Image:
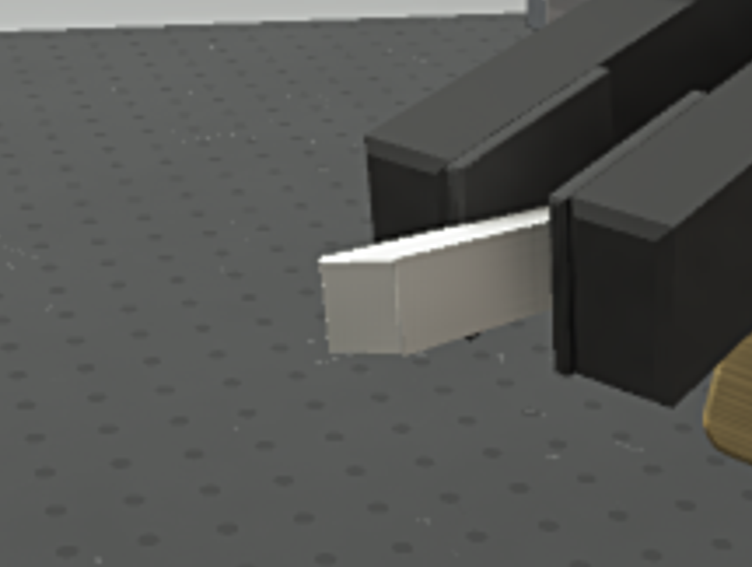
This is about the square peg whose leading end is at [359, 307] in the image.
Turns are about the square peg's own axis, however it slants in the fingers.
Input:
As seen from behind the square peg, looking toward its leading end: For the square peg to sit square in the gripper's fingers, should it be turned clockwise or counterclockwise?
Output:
Counterclockwise

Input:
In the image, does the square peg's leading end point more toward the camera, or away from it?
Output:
Toward
